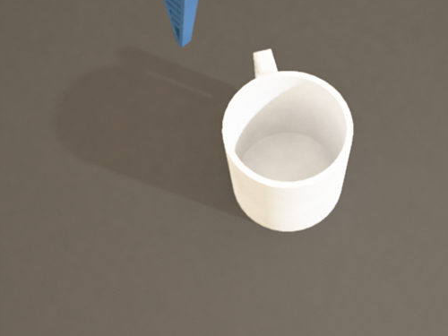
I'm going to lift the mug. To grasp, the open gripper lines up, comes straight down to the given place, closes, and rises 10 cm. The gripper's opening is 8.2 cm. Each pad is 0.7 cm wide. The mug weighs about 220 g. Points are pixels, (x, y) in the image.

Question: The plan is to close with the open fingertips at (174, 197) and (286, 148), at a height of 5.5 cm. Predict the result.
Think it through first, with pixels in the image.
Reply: Way in: clear.
The fingers overlap it by 3.2 cm from their tips.
Width at the pads: 0.3 cm
Once gripped, the pads press on it about 5° from head-on.
Weight: about 220 g
Center of mass: (285, 152), 4.1 cm horizontally from the middle of where it's gripped
The pads can hold that.
Answer: It's held firmly, and lifts cleanly.
